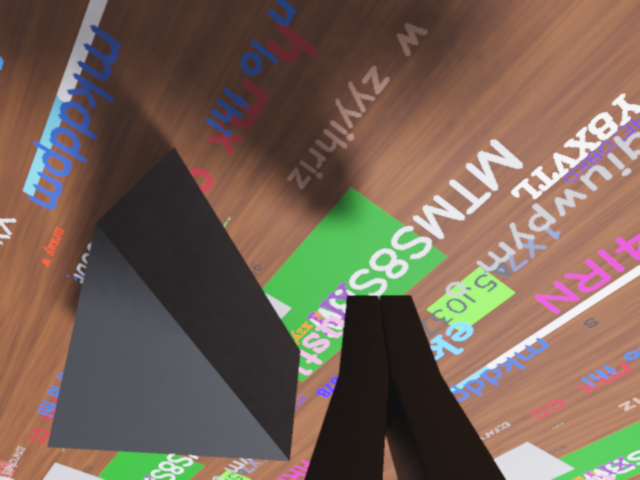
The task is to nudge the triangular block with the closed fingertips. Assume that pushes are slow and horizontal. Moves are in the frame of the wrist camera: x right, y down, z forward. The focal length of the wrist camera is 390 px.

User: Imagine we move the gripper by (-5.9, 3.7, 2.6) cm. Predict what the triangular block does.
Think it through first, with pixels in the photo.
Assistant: The push goes from (376, 324) to (181, 422).
In the photo, it goes mostly left.
The center of mass is at (178, 338). Projected to the push's height, it's at (158, 381).
The push's line passes below the center of mass.
Pushing left, below the center of mass, turns it clockwise.
Answer: It slides, and turns clockwise by about 40° (seen from above).

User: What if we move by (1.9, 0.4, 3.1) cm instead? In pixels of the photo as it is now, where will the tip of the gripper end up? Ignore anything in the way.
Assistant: (421, 317)

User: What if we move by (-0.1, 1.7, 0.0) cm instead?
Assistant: (374, 392)

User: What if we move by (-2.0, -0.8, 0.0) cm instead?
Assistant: (297, 293)

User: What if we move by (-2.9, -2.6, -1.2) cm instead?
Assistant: (253, 218)
